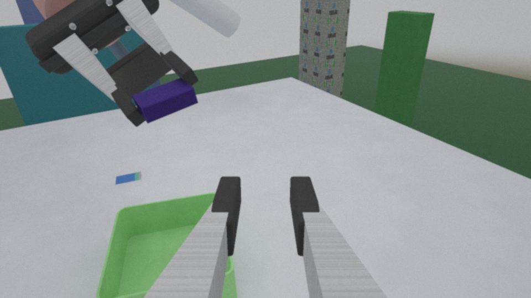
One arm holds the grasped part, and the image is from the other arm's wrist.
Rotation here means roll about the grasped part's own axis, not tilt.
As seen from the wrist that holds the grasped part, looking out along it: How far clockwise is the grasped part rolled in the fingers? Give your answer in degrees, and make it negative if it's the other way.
-17
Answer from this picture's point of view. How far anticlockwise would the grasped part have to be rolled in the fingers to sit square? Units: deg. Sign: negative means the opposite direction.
+17
